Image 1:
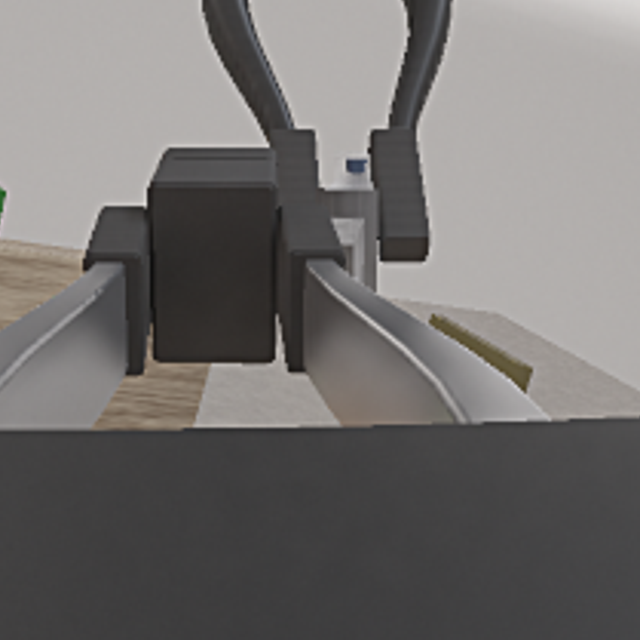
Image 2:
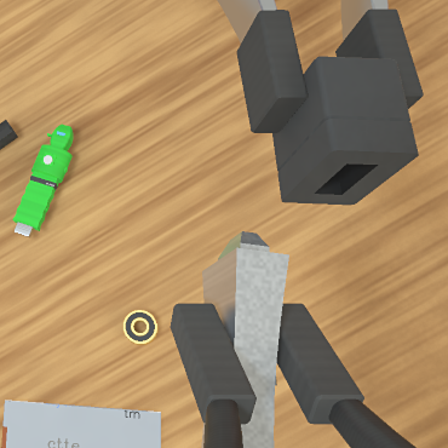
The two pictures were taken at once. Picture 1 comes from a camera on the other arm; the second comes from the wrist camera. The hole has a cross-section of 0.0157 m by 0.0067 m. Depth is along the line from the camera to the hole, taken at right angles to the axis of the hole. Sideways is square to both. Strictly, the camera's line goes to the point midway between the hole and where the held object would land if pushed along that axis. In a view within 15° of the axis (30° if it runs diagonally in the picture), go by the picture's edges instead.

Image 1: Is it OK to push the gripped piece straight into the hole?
Not yet. Tilt the gripped piece's back end 6° left and 6° toward the camera, pivoting on its tip. Move the gripped piece 20 mm left and 10 mm toward the camera. Then guide it straight in.
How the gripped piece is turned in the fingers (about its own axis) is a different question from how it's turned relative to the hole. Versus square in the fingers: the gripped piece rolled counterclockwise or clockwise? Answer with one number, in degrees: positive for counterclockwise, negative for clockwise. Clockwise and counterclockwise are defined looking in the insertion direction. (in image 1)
1
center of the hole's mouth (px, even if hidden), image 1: (220, 231)
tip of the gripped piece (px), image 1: (344, 267)
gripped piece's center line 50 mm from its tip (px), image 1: (355, 221)
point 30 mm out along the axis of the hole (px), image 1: (228, 187)
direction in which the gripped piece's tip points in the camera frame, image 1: [-0.17, 0.18, -0.97]
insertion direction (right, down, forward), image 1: [-0.07, 0.28, -0.96]
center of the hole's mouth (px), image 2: (344, 180)
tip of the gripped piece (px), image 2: (243, 236)
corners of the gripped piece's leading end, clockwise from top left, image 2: (230, 239), (242, 231), (256, 233), (244, 241)
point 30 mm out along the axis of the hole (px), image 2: (367, 310)
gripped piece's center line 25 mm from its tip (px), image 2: (239, 344)
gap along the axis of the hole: 11 mm
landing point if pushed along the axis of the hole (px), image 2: (238, 193)
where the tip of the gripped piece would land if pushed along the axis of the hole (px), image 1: (347, 287)
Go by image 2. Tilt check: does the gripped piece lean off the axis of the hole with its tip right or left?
right
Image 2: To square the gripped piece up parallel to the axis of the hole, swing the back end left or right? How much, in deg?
right, 8°
